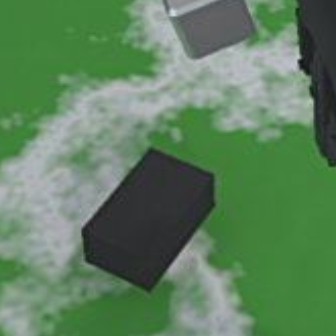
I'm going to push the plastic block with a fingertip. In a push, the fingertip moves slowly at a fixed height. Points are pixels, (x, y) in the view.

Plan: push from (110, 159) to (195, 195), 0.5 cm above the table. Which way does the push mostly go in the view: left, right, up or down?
right

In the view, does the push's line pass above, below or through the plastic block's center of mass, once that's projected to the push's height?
Above it

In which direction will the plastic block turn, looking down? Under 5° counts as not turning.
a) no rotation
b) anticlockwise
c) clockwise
c
